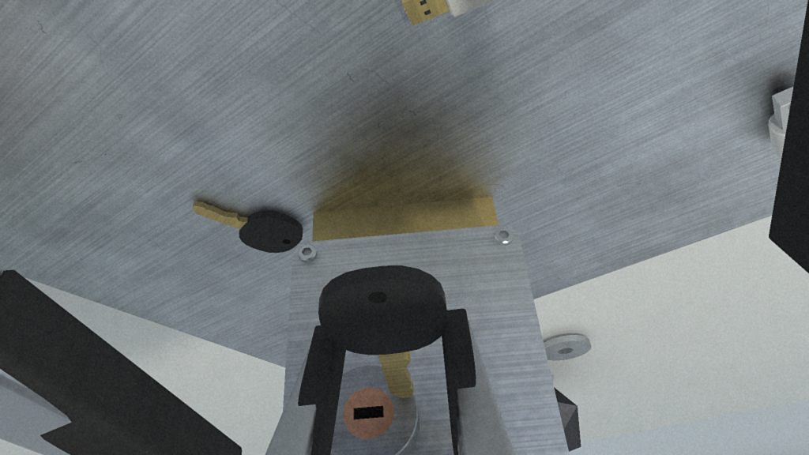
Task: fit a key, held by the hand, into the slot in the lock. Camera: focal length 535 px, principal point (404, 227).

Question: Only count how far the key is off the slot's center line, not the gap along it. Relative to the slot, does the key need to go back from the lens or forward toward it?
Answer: Forward toward the lens, 1.6 mm.

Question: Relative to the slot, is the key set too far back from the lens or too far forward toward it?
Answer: Too far back from the lens, 1.6 mm.

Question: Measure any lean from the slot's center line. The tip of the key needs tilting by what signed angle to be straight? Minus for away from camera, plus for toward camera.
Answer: -10°

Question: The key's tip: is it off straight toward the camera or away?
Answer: Toward, by 10°.

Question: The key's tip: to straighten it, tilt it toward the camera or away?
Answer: Away, by 10°.

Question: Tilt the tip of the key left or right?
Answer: Left

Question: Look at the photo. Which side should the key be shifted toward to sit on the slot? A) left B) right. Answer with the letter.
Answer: A

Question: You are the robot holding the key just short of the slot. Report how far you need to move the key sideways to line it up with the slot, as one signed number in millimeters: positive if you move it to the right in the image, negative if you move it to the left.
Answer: -11.2 mm

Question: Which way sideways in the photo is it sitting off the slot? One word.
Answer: right
